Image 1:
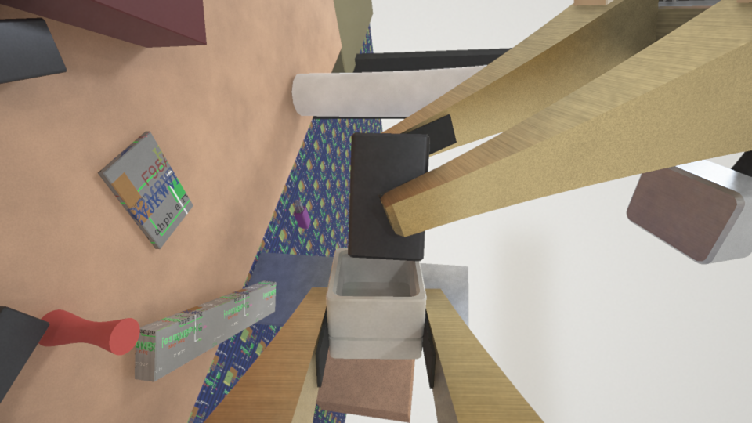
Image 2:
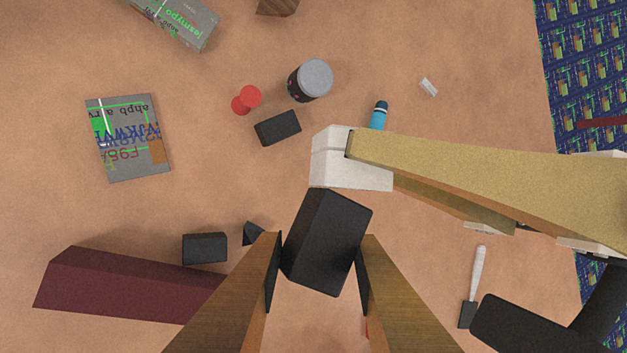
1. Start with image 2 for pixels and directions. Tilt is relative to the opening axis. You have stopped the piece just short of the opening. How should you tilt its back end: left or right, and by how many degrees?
Right, 19°
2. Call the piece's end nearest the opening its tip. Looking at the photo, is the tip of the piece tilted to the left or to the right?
To the right.
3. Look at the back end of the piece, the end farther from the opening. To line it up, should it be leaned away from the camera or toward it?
Away
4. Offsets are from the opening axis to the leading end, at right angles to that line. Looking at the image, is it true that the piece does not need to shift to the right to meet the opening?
No
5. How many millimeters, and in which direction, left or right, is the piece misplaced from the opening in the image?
3 mm, left
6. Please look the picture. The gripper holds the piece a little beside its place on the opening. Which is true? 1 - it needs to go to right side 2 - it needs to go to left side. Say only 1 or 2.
1
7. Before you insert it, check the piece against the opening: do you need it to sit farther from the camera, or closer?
Farther
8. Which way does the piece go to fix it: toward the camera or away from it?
Away from the camera, 5 mm.
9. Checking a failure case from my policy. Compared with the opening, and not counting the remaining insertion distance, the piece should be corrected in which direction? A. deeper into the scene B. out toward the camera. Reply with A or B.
A
